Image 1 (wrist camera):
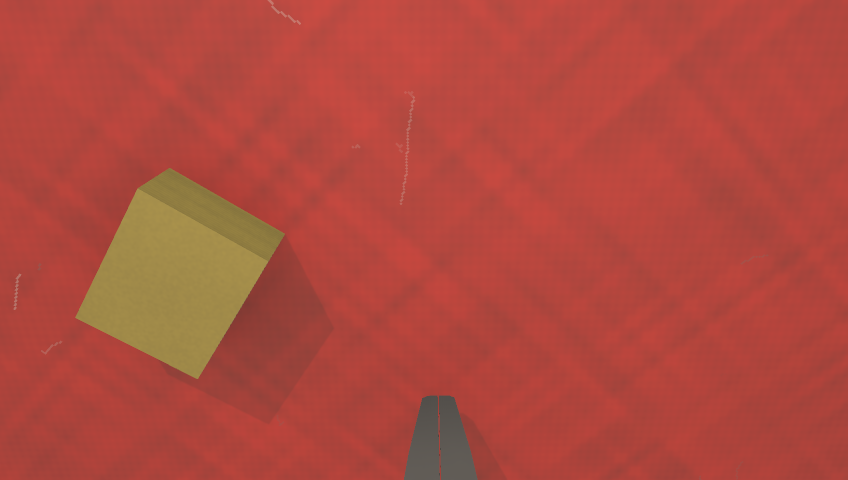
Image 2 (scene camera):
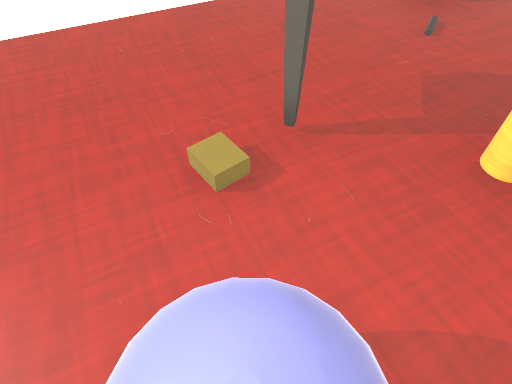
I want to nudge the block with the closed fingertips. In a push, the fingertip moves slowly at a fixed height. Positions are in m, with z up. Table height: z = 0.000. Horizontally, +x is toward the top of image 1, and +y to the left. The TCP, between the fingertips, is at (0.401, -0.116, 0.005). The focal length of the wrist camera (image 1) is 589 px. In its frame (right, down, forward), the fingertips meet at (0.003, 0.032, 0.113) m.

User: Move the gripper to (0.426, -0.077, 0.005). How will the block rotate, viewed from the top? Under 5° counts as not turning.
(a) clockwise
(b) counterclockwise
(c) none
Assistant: c
